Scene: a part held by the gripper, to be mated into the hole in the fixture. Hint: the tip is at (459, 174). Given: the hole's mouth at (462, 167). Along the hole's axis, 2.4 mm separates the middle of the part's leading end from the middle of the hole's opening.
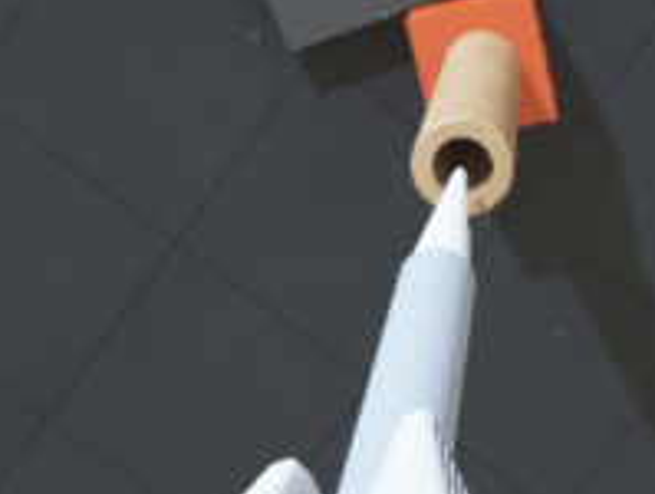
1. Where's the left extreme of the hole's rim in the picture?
(431, 167)
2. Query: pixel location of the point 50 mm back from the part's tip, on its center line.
(438, 277)
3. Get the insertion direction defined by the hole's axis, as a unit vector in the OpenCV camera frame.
[-0.04, -0.36, 0.93]
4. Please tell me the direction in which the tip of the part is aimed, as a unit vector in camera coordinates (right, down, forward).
[-0.04, -0.37, 0.93]
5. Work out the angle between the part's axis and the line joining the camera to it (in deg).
13 degrees
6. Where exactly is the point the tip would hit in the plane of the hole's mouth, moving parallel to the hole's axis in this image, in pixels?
(460, 171)
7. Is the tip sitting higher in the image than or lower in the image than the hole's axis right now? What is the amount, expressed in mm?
Lower, 1 mm
